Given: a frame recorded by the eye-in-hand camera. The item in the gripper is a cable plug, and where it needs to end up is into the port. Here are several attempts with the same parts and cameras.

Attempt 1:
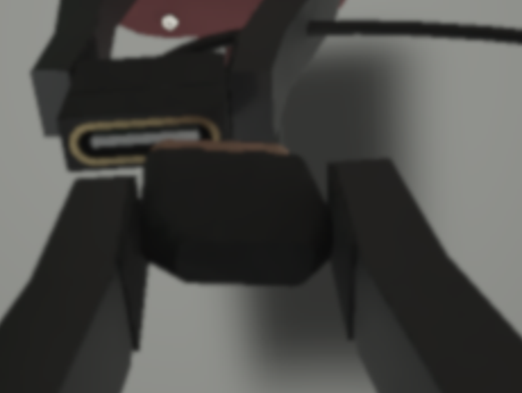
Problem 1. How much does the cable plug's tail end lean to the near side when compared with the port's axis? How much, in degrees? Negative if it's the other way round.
9

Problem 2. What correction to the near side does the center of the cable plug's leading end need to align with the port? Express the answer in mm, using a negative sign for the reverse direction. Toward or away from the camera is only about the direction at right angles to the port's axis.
-1.8

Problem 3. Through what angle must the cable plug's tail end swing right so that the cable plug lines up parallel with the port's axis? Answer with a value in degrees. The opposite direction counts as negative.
-4

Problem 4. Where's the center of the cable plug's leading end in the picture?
(220, 156)

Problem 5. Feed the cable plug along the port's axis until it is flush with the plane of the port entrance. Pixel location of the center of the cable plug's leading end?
(219, 137)

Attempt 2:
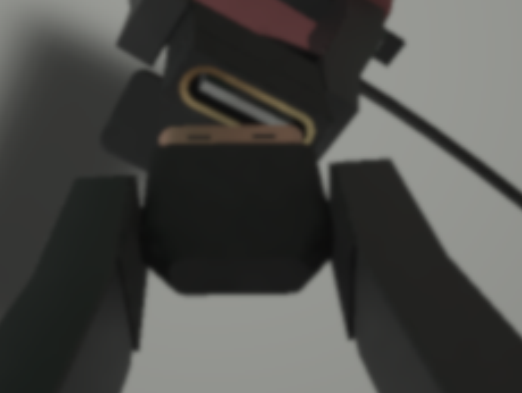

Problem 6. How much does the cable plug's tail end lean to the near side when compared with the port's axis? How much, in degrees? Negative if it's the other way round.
-2

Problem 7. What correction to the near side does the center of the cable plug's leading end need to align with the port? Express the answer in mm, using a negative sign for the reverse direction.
0.0

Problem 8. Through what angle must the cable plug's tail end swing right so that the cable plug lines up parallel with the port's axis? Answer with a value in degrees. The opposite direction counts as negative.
0

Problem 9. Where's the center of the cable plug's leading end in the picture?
(231, 139)

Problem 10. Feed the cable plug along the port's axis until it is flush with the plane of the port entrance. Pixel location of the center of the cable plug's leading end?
(229, 112)

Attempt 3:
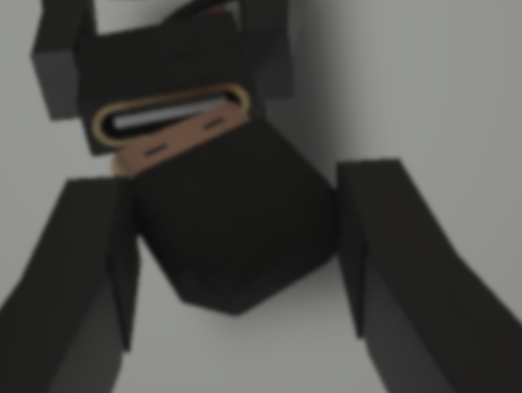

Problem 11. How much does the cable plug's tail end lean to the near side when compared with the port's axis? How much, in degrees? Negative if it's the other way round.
-9

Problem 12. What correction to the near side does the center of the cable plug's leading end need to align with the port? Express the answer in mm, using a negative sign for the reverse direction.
0.1

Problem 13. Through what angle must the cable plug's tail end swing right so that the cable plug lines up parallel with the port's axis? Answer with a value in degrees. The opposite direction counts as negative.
-23

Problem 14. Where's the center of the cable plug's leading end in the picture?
(175, 136)

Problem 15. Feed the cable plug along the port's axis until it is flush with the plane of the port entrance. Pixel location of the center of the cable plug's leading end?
(172, 115)
